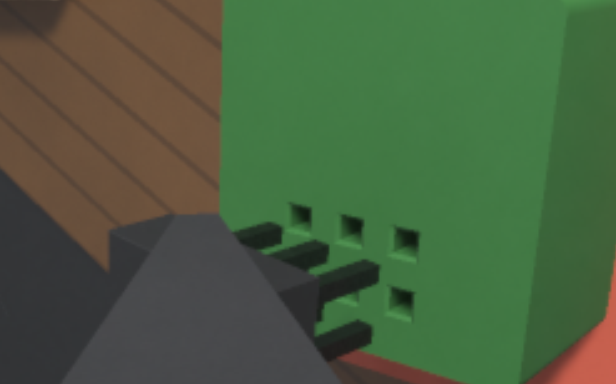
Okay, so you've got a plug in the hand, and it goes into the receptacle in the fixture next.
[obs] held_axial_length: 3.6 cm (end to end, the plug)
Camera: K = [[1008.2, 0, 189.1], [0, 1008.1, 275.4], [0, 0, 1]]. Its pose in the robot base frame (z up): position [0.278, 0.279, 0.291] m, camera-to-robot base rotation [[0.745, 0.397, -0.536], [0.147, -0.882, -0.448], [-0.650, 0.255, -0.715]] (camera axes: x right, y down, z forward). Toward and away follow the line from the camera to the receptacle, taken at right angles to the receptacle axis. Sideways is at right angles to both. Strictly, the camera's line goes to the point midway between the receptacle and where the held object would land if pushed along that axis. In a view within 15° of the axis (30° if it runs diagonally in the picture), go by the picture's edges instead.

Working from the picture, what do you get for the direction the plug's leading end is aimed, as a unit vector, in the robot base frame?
[0.15, 0.05, -0.99]

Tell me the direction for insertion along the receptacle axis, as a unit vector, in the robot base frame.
[0.00, 0.00, -1.00]

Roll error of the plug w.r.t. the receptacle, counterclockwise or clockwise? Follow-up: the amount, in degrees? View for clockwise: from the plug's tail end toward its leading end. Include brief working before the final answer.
Across its leading end, its midline runs from (315, 317) to (322, 242)
Matched to the receptacle, that would run from (317, 318) to (320, 241)
So it's rolled about 3° clockwise
Answer: 3° clockwise

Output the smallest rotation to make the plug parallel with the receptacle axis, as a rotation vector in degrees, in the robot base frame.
[-3, 8, 0]

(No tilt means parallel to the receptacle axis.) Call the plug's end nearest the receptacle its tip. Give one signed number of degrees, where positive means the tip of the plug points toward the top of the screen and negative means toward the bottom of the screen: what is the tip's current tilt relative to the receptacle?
-4

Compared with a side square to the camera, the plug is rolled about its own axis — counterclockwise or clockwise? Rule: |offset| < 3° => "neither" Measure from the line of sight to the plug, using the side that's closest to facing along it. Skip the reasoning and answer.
Clockwise

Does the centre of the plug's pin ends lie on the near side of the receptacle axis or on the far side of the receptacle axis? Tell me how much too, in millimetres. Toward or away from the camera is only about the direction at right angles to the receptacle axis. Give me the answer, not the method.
0.4 mm to the near side

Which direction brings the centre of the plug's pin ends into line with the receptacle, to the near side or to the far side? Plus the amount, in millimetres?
0.4 mm to the far side

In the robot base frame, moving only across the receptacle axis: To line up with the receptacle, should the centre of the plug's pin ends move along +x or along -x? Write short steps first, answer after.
Move toward the bottom of the picture ≈ -1.2 mm, along [0.70, -0.71, 0.00]
Move to the far side ≈ 0.4 mm, along [-0.71, -0.70, 0.00]
x: -1.2 × 0.7 + 0.4 × -0.71 = -1.1 mm
Answer: -x

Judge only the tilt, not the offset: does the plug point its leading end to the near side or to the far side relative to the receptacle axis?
Near side

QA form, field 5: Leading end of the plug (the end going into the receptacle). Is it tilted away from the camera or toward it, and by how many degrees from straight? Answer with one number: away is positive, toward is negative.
-8°
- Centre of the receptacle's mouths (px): (347, 260)
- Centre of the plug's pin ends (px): (318, 280)
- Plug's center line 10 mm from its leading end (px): (281, 293)
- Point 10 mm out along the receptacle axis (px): (318, 273)
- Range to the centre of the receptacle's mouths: 20.2 cm
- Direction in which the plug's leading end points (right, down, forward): [0.76, -0.24, 0.61]
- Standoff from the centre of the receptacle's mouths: 11.5 mm
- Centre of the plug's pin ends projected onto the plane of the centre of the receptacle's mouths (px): (351, 265)
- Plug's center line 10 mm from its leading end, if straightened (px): (288, 294)
